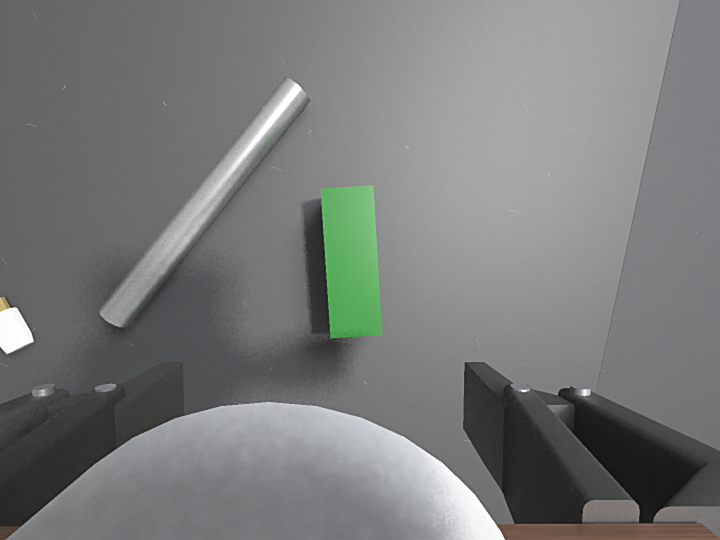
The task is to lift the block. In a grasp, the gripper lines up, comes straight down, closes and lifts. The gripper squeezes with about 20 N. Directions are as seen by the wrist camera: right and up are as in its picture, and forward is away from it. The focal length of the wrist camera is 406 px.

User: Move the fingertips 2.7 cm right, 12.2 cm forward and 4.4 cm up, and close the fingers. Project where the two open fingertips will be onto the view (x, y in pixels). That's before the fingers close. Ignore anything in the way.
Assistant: [311, 266] and [457, 266]

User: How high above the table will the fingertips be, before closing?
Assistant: 1.4 cm

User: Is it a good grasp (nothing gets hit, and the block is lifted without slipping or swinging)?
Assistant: Yes

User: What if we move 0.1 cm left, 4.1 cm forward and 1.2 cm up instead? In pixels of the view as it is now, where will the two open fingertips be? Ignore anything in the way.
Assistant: [223, 338] and [437, 338]

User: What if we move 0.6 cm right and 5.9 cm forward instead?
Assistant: [250, 357] and [444, 357]

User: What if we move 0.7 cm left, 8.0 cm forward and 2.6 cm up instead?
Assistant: [236, 299] and [411, 299]

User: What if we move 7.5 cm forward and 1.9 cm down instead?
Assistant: [247, 388] and [426, 387]

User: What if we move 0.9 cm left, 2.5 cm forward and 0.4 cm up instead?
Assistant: [187, 366] and [424, 365]

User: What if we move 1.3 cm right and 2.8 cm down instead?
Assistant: [224, 481] and [503, 479]

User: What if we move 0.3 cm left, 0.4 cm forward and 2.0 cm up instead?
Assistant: [179, 334] and [451, 334]

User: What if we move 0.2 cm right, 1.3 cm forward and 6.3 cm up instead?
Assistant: [204, 210] and [459, 211]
